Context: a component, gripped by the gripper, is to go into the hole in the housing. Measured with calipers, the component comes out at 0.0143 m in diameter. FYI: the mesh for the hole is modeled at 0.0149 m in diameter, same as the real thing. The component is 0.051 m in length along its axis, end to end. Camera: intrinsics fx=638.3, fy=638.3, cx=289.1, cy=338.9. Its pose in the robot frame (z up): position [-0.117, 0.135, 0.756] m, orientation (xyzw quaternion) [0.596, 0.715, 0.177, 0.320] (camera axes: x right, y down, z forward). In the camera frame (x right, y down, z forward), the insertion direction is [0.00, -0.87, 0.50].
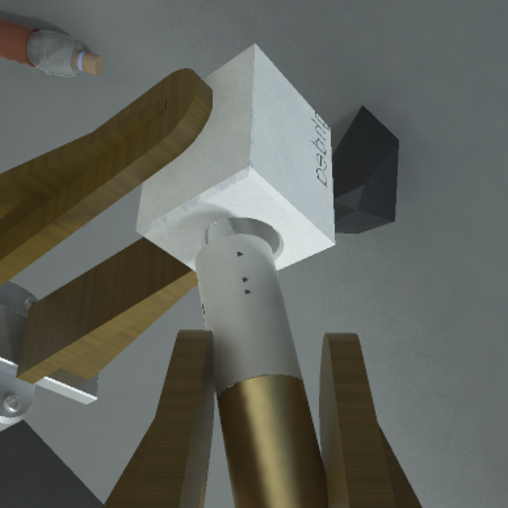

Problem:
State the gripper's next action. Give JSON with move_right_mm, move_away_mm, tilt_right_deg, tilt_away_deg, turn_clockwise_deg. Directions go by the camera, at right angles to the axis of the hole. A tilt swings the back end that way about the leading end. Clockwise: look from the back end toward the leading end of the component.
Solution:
{"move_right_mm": 1.5, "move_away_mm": 6.3, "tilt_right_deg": -12, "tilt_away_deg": 1, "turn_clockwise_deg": 0}
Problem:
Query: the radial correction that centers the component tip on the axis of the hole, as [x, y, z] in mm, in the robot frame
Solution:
[6.0, 0.9, -2.3]
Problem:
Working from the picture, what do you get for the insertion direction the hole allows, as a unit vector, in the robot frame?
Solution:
[-0.31, -0.26, -0.91]
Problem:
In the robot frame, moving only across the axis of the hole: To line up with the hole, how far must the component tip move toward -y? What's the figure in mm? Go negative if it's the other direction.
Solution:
-0.9
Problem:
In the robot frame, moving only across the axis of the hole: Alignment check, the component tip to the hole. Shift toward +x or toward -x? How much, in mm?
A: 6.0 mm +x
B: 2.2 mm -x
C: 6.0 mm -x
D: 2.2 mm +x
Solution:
A
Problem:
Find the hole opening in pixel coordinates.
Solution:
[242, 244]
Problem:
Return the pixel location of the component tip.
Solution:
[233, 257]
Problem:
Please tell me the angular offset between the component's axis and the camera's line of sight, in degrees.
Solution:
53
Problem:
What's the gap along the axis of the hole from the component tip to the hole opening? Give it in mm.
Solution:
8.1 mm
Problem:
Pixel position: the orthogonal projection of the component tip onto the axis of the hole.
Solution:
[240, 278]
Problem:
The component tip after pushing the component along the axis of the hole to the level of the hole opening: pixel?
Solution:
[235, 223]
